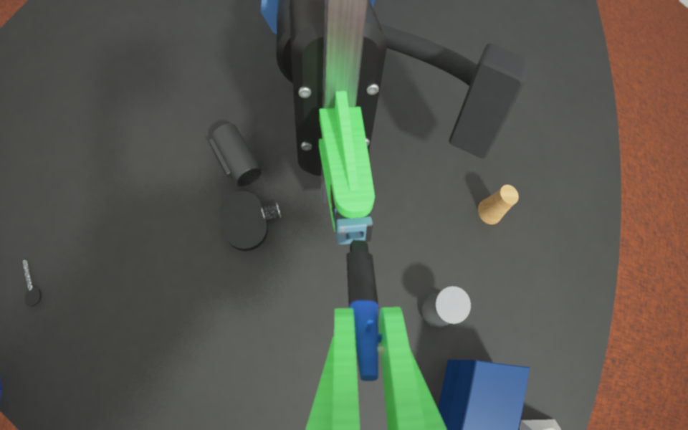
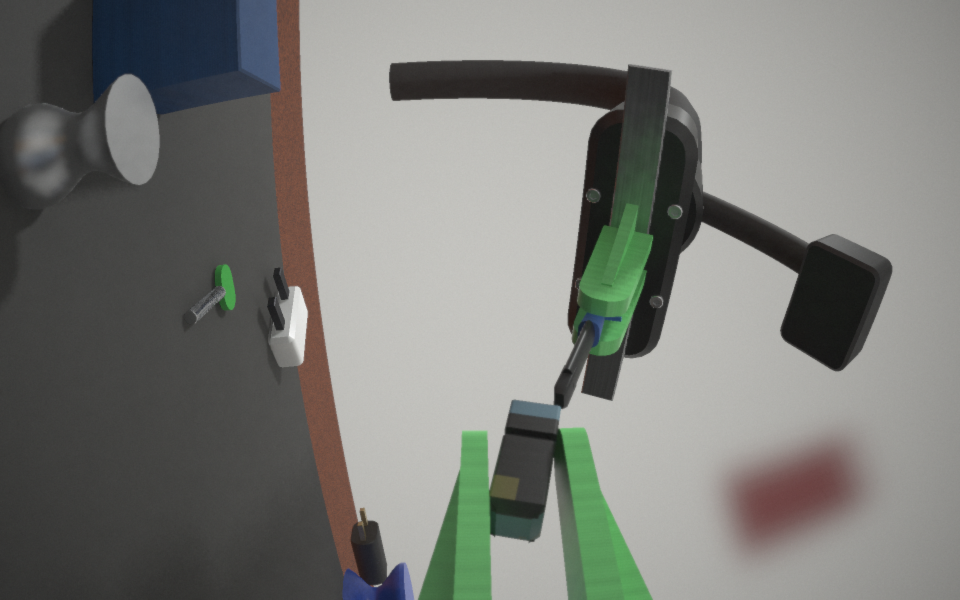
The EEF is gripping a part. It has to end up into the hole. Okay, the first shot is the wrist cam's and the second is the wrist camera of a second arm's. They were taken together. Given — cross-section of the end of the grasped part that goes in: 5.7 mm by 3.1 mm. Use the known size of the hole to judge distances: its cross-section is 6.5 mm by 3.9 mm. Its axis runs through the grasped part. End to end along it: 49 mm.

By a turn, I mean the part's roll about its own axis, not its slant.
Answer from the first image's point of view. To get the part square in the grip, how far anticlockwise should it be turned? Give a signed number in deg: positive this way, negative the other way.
6.0
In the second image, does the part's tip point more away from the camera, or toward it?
Toward
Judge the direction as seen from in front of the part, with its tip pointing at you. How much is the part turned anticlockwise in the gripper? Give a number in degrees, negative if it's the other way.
6.0
